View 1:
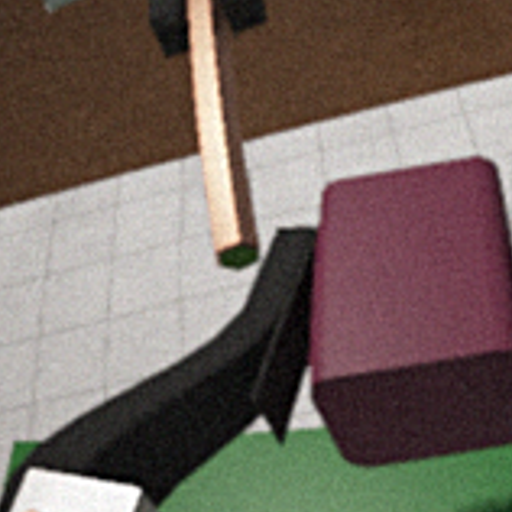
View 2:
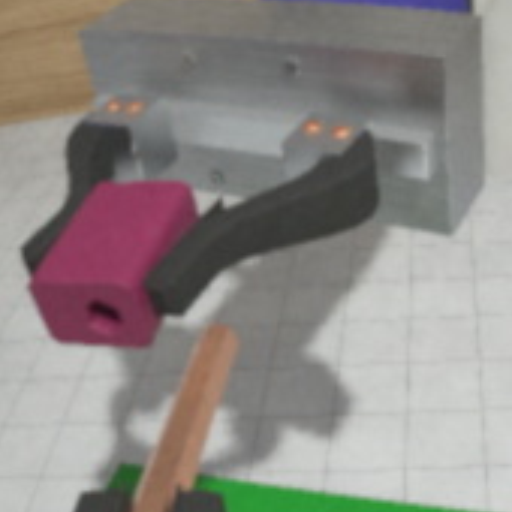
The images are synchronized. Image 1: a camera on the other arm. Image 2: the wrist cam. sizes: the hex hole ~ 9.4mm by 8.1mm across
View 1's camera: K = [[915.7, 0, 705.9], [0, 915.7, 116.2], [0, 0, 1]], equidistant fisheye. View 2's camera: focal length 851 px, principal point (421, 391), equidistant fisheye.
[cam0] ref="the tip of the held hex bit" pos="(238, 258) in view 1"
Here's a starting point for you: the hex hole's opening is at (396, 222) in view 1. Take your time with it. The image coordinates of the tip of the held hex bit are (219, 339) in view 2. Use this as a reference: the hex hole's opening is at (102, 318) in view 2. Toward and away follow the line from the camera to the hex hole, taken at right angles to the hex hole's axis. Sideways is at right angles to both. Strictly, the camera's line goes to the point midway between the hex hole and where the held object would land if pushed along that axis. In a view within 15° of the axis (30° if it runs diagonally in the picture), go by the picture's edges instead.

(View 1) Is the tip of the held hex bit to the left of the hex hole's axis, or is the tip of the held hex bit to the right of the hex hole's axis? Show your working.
Tip at (238, 258), hex hole at (396, 222)
Gap along the axis ≈ 1.3 mm
Pushed straight in, it lands at (237, 264)
Its miss has a component of 154.9 px left
Scale that way ≈ 6.21 px/mm
Offset = 154.9 / 6.21 = 24.9 mm
So: Left

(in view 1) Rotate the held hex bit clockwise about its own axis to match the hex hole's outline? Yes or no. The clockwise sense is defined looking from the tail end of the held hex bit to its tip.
Yes

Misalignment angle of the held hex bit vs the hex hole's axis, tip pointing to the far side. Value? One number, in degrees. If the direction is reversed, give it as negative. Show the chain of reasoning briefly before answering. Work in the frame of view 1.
Tip at (238, 258)
50 mm back along its center line: (209, 46)
If it were straight, that would be at (270, 87)
The difference has a component of 40.2 px to the near side
At about 4.24 px/mm, that's 40.2 / 4.24 = 9.5 mm
Its tail end leans asin(9.5 / 50) = 11° that way, so its tip points to the far side
So: 11

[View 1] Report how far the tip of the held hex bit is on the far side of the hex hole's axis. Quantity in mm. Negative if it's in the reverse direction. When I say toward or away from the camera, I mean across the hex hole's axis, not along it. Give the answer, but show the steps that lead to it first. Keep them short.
View 1: tip at (238, 258), hex hole at (396, 222)
View 2: tip at (219, 339), hex hole at (102, 318)
Let g be the gap along the axis, d the offset away from view 1's camera, and s the offset to the right in view 1
s ≈ -24.9 mm
In view 1 it looks -6.1 mm out along the axis: 0.66 g - 0.74 d - 0.1 s = -6.1
In view 2 it looks -8.4 mm out along the axis: 0.78 g + 0.32 d + 0.54 s = -8.4
Solving: g = 1.2 mm, d = 12.7 mm
So: 12.7

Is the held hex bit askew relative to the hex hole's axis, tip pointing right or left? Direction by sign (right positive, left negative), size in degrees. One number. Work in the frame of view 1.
15
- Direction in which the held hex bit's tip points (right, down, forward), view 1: [0.43, 0.73, -0.54]
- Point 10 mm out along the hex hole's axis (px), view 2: (85, 350)
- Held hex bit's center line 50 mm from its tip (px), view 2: (165, 485)
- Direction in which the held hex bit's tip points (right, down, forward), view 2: [-0.02, -0.53, 0.85]
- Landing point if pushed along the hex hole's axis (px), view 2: (220, 334)
